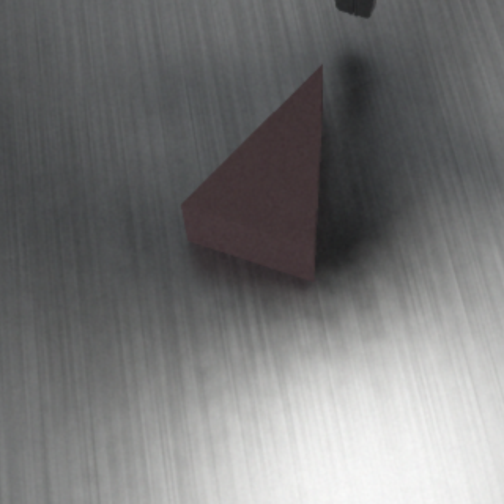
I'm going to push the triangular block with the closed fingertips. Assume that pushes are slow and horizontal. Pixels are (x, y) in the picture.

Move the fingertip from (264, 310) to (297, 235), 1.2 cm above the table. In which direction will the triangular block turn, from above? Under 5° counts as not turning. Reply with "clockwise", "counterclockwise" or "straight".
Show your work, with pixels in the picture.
In the picture, it goes mostly up.
The center of mass is at (274, 187). Projected to the push's height, it's at (274, 180).
The push's line passes right of the center of mass.
Pushing up, right of the center of mass, turns it counterclockwise.
Answer: counterclockwise
